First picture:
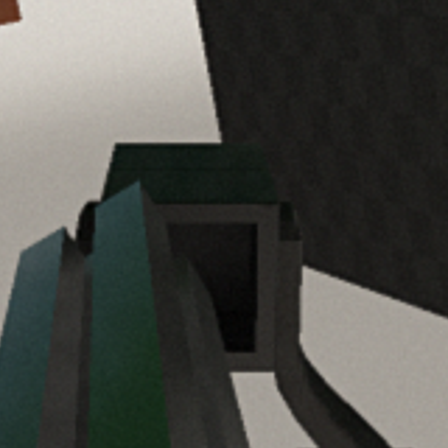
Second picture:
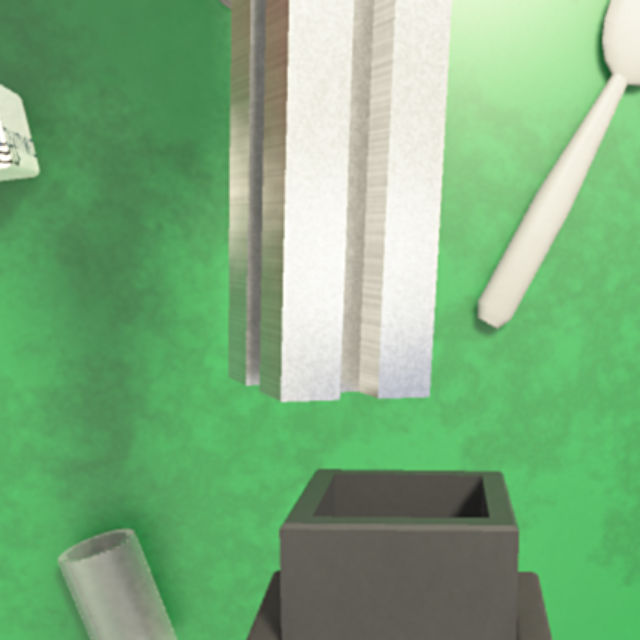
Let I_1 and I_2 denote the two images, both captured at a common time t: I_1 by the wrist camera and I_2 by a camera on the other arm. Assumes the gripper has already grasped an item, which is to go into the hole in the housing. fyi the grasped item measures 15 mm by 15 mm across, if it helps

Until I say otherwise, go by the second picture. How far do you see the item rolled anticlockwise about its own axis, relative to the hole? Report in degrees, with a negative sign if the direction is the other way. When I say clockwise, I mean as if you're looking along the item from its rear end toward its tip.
31
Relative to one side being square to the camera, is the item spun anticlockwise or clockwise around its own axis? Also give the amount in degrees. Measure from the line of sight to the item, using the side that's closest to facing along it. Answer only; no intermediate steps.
anticlockwise, 24°
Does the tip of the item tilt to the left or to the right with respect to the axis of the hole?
left
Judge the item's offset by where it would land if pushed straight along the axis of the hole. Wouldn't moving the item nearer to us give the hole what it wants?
Yes
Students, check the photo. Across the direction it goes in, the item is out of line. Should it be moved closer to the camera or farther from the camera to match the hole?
Closer
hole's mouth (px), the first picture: (189, 288)
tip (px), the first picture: (116, 273)
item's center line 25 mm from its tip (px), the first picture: (118, 335)
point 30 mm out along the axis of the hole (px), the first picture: (191, 361)
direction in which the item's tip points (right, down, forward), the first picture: [-0.11, -0.24, 0.97]
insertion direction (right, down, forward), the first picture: [-0.06, -0.24, 0.97]
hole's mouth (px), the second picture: (405, 494)
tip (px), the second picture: (326, 386)
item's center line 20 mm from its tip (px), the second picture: (333, 178)
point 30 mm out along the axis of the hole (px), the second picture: (407, 175)
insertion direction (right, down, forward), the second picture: [-0.02, 0.98, 0.20]
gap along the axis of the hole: 9.9 mm
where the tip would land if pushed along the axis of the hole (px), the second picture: (327, 482)
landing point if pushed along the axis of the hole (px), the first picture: (119, 254)
